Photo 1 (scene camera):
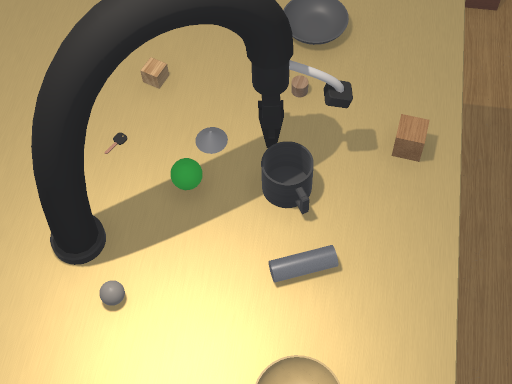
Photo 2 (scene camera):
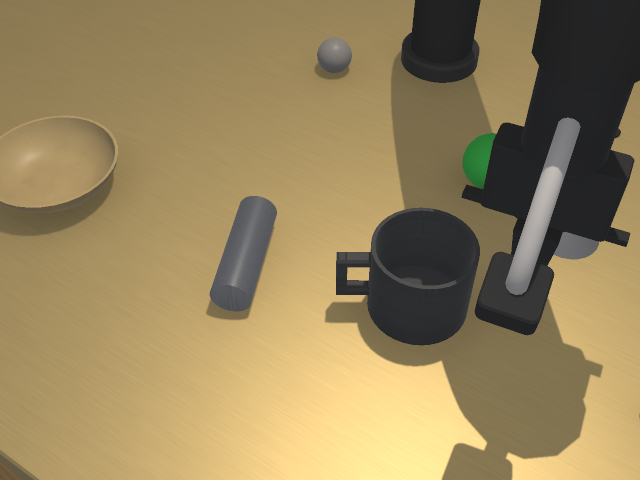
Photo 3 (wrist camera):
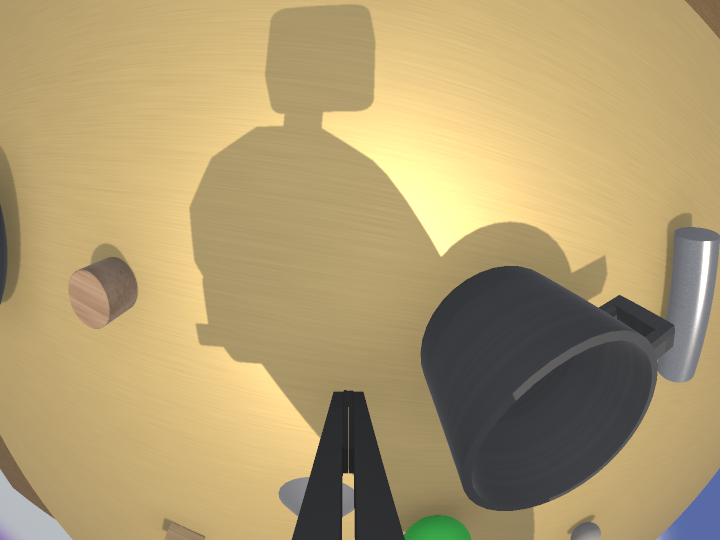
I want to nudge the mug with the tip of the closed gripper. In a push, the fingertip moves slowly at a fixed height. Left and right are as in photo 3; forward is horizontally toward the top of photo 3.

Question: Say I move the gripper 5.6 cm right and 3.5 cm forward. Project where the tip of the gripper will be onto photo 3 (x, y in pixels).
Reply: [467, 338]

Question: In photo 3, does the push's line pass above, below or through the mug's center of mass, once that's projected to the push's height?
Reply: Above it

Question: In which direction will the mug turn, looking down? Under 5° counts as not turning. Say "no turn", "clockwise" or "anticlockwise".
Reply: clockwise
